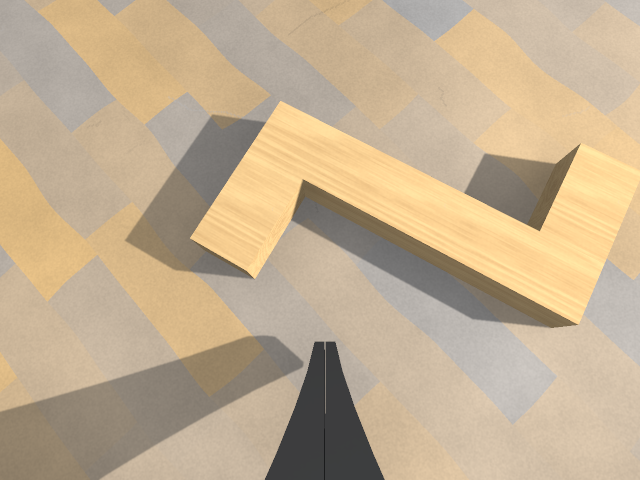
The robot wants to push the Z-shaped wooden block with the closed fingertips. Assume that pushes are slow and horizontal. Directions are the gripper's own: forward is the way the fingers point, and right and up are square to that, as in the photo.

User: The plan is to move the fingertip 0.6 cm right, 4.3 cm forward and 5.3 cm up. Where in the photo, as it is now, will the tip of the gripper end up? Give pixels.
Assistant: (342, 128)

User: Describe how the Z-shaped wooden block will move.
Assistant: It slides, and turns clockwise by about 20° (seen from above).

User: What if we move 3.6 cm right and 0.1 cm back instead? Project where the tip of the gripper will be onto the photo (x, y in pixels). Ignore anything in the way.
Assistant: (458, 356)
